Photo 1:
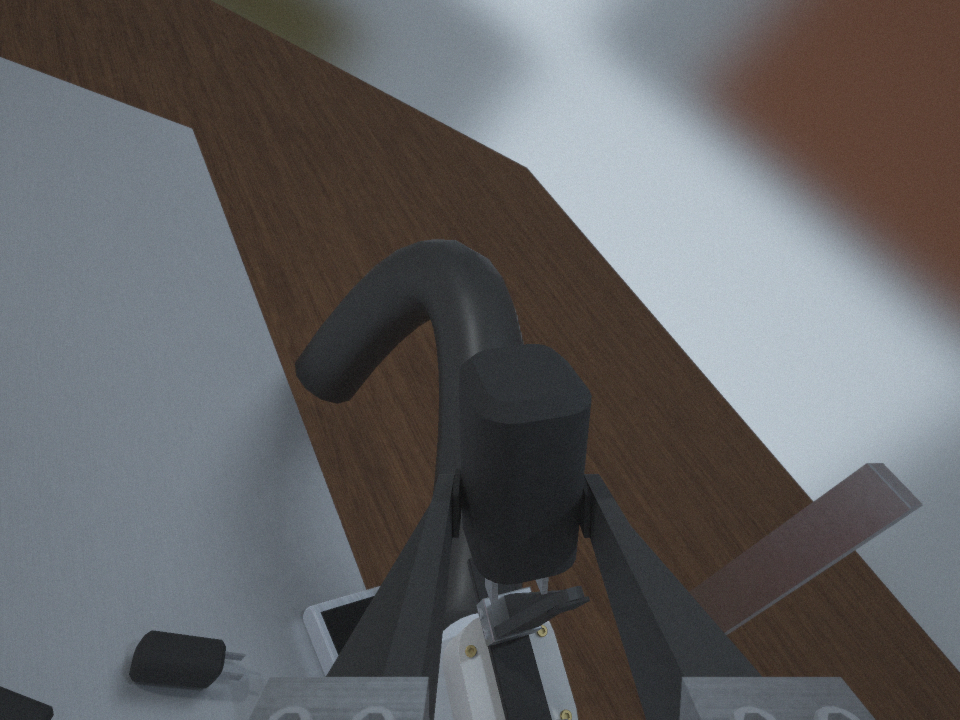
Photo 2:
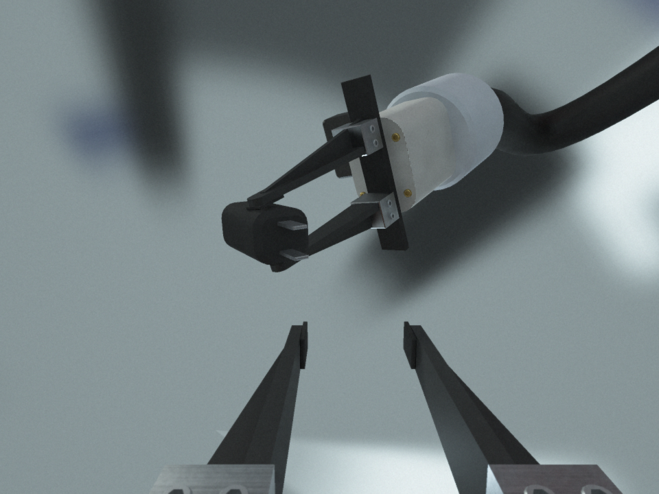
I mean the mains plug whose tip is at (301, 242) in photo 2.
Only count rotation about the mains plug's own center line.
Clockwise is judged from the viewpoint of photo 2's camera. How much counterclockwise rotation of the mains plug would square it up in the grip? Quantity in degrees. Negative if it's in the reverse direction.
+15
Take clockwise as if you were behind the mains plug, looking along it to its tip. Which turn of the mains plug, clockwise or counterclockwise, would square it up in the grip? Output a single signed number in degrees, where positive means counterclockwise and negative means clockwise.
-15
